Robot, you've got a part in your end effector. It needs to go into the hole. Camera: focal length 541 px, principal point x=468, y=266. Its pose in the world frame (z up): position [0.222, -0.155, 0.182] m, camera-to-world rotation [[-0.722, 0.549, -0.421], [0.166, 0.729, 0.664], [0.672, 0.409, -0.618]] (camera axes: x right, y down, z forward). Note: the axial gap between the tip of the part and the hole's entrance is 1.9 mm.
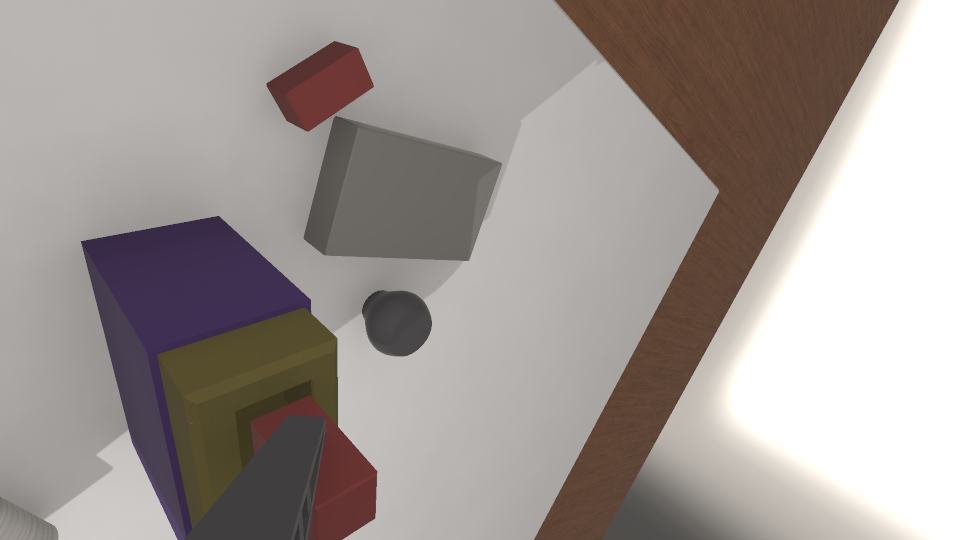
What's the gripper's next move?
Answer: It's lined up and straight, so guide it straight in.
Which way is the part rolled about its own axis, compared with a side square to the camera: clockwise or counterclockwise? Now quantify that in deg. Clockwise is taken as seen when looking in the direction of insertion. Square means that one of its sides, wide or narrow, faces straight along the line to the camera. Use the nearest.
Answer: Clockwise, 21.7 degrees
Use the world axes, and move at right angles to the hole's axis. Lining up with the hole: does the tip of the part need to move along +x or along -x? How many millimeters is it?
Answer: 0 mm
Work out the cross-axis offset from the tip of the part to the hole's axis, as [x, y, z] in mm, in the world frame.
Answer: [0.0, 0.0, 0.0]
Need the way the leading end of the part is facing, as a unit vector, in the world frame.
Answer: [0.00, 0.00, -1.00]
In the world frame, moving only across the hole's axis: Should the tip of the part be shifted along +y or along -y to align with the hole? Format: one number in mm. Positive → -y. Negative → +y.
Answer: 0
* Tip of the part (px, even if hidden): x=282, y=429
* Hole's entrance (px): x=278, y=424
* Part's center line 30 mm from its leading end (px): x=347, y=514
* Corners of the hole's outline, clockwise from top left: x=237, y=412, x=311, y=380, x=314, y=435, x=244, y=469
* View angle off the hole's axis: 48.1 degrees
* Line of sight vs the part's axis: 48.6 degrees
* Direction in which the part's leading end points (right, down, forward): [-0.67, -0.41, 0.62]
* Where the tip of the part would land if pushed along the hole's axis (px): x=278, y=424
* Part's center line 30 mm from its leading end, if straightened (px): x=347, y=514
